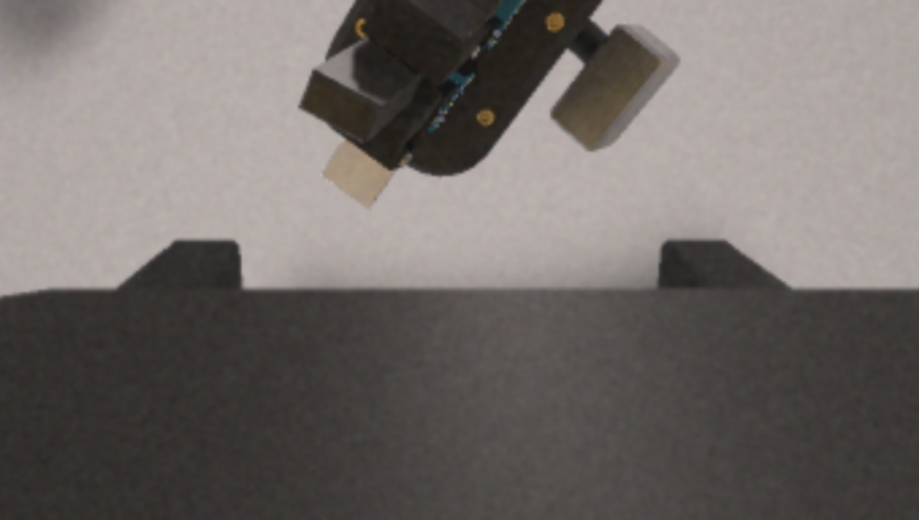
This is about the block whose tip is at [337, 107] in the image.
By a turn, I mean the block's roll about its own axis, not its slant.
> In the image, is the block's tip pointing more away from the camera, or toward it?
toward
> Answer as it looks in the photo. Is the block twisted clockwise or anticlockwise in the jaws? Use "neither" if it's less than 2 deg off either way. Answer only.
anticlockwise
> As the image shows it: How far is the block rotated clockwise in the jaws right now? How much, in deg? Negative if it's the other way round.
-8
